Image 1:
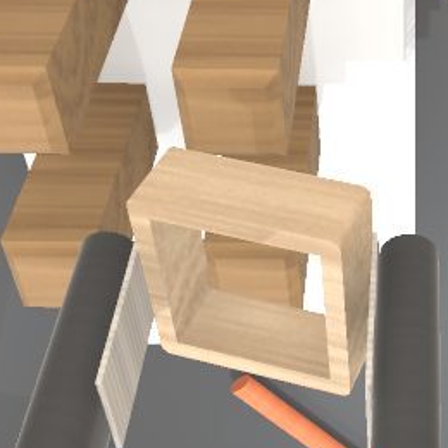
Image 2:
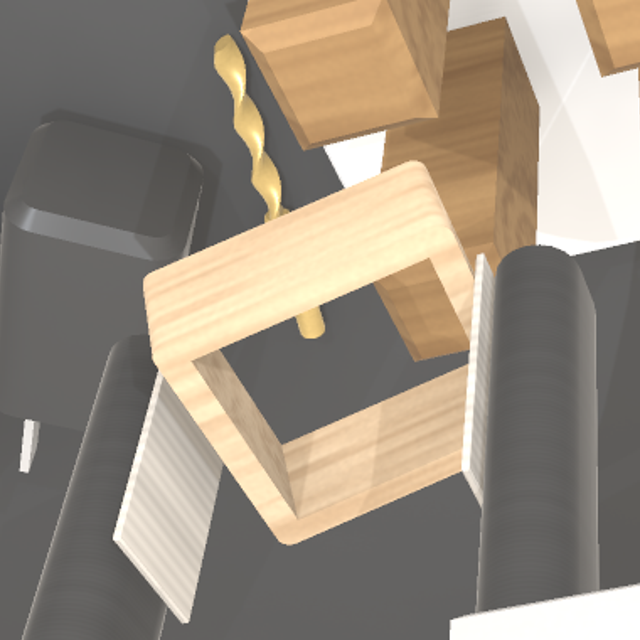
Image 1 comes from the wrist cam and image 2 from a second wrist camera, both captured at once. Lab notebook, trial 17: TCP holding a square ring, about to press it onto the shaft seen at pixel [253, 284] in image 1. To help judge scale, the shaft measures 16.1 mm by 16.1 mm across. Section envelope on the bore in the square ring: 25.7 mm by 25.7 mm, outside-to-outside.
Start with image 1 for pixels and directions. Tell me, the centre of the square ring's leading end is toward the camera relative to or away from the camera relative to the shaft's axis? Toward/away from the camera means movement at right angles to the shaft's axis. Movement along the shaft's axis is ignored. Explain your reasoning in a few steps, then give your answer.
Image 1: leading end at (277, 246), shaft at (253, 284)
Image 2: leading end at (339, 323), shaft at (339, 86)
Let g be the gap along the axis, d the offset away from image 1's camera, and s the offset to the right in image 1
s ≈ 3.0 mm
In image 1 it looks -6.4 mm out along the axis: 0.7 g + 0.71 d - 0.01 s = -6.4
In image 2 it looks 25.4 mm out along the axis: 0.58 g - 0.77 d + 0.27 s = 25.4
Solving: g = 13.2 mm, d = -22.0 mm
=> Toward
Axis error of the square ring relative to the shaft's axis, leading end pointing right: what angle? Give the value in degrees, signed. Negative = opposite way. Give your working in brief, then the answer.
Leading end at (277, 246)
10 mm back along its center line: (251, 289)
If it were straight, that would be at (270, 291)
The difference has a component of 19.6 px left
At about 6.83 px/mm, that's 19.6 / 6.83 = 2.9 mm
Its rear end leans asin(2.9 / 10) = 17° that way, so its leading end points right
=> 17
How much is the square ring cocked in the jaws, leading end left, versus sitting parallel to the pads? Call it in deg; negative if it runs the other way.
-17
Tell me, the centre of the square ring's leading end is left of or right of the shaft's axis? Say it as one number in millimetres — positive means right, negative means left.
3.0
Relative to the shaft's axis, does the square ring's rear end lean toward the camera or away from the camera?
Away
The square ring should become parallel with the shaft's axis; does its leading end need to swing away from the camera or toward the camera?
Away
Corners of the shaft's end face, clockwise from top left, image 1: (214, 258), (284, 259), (290, 308), (223, 308)
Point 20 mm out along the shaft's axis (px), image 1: (239, 368)
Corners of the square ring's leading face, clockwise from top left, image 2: (136, 276), (420, 154), (516, 364), (268, 473)
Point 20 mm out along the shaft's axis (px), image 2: (318, 206)
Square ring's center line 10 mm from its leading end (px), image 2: (355, 379)
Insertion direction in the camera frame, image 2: [-0.01, -0.73, 0.68]
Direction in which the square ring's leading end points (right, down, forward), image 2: [-0.29, -0.63, 0.72]
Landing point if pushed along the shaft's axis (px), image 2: (351, 245)
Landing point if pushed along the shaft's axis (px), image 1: (285, 192)
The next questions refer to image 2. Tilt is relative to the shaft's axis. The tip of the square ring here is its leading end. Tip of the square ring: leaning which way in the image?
Left
